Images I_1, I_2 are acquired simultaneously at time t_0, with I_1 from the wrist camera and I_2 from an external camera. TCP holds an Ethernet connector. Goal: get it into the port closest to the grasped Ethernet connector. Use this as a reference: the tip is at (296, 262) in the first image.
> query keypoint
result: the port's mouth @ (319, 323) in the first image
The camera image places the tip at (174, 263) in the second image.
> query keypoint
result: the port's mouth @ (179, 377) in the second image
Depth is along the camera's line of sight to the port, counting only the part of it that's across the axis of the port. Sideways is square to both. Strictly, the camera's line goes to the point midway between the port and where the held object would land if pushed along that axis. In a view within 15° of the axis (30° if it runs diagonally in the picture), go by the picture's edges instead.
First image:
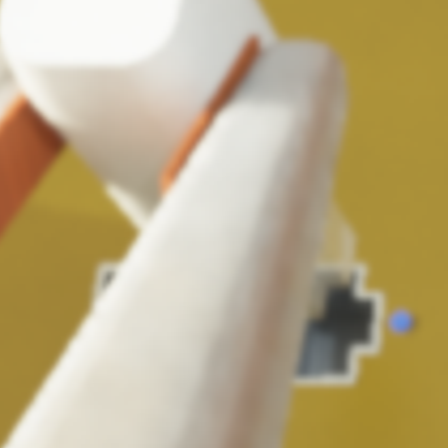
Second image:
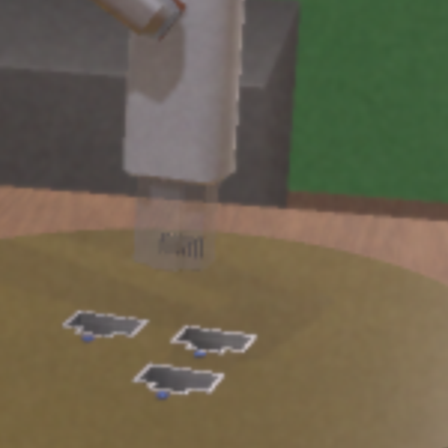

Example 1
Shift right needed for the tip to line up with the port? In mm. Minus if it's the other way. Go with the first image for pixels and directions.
-0.6
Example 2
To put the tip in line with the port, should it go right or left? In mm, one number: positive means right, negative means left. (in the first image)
-0.6
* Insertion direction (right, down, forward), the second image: [-0.06, 0.95, 0.31]
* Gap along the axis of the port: 20.5 mm
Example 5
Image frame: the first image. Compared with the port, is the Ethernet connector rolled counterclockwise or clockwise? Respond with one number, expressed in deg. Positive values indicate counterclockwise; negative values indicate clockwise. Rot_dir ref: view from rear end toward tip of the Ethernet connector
-2.1
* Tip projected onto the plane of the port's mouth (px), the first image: (331, 333)
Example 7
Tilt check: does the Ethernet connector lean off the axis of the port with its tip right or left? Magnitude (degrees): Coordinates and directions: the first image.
3.5 degrees right
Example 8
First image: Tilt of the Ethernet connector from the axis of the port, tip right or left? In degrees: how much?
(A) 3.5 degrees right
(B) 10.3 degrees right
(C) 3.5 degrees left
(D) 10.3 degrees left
A
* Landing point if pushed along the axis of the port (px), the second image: (170, 379)
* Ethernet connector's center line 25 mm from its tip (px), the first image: (223, 156)
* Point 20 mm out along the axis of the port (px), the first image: (285, 253)
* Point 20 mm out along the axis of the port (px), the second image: (183, 264)
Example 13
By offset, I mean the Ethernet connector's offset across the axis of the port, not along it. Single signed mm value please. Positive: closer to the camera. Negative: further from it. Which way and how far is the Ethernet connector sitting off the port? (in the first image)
1.6
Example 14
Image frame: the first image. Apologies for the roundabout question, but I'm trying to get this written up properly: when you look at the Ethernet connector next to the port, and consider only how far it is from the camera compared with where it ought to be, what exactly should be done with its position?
Move it farther from the camera
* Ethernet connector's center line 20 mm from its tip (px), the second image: (180, 142)
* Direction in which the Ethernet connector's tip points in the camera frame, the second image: [-0.07, 0.97, 0.24]
